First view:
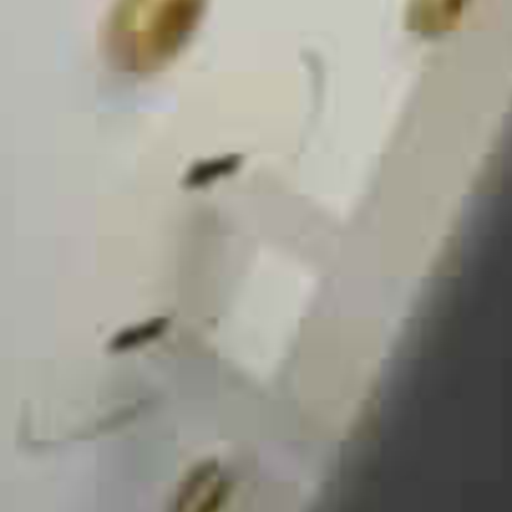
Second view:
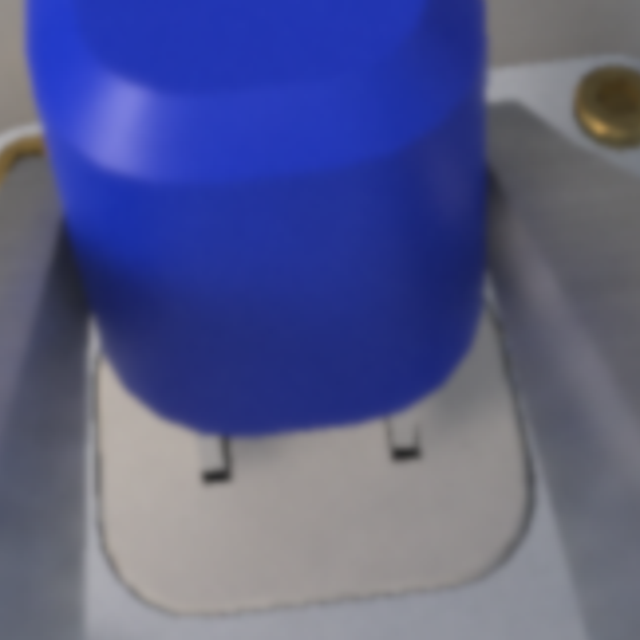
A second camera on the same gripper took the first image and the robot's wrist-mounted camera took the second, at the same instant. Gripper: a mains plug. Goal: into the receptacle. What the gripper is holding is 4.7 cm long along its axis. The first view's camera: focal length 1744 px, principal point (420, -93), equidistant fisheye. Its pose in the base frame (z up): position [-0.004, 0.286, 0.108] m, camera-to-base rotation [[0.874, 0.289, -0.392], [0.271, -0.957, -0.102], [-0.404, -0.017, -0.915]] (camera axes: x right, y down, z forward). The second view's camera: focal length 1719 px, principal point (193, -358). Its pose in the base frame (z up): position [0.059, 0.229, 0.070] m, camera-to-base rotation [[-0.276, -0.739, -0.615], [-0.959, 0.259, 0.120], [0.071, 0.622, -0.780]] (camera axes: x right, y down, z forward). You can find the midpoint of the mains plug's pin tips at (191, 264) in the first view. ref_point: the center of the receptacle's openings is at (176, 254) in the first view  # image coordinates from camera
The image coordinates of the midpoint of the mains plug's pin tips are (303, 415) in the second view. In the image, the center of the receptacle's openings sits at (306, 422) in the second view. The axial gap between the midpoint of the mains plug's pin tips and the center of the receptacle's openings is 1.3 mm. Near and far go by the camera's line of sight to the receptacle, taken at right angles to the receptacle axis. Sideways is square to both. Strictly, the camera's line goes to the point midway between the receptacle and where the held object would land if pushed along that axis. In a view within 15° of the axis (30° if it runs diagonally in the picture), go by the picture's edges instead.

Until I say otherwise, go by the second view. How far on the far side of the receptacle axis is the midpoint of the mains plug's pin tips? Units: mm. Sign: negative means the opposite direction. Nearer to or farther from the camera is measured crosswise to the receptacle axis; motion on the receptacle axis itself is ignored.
0
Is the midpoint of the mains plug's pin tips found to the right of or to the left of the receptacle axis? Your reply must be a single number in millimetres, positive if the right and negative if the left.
0
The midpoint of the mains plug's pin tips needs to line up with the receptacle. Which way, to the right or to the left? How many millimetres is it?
0 mm
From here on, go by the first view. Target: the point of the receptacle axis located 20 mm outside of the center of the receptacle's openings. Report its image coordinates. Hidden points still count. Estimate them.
(427, 425)
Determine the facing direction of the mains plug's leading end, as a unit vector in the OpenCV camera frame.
[-0.81, -0.45, 0.37]
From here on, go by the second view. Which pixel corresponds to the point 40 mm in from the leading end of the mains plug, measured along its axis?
(257, 47)
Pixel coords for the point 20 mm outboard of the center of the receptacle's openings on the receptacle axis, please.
(286, 263)
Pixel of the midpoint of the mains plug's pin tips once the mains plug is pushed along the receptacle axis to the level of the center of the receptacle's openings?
(304, 424)
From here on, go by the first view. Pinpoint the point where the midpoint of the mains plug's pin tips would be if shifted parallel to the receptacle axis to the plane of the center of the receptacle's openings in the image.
(175, 253)
